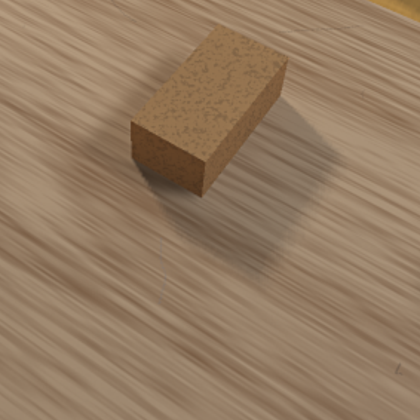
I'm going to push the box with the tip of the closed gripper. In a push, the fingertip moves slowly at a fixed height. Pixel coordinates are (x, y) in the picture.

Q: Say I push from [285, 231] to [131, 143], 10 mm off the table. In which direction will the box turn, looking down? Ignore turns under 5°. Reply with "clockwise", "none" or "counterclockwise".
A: clockwise
